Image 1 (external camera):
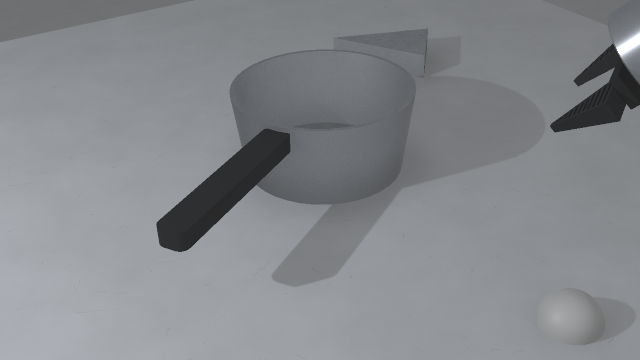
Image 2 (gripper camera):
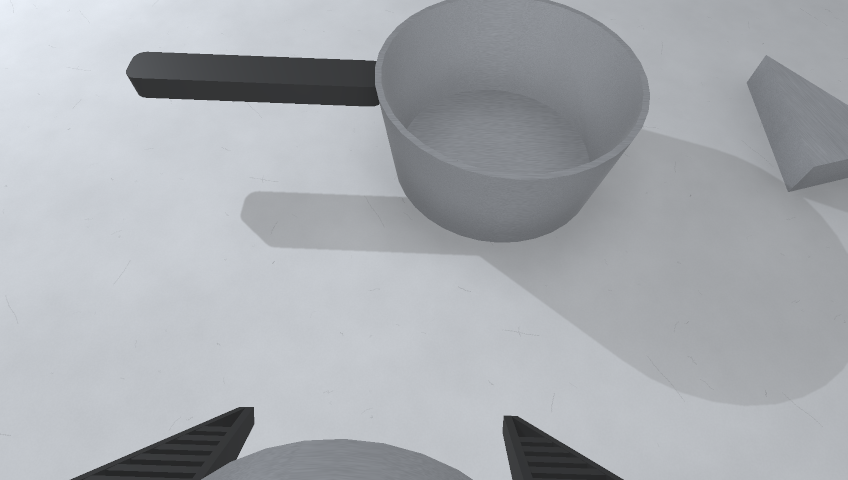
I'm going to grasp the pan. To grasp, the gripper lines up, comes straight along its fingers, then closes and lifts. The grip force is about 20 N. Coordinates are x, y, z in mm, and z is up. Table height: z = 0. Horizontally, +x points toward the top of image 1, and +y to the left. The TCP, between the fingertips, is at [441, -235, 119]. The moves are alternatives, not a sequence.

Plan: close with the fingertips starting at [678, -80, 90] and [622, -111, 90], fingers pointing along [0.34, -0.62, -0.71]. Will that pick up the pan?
No.

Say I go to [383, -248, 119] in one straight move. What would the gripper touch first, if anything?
Nothing
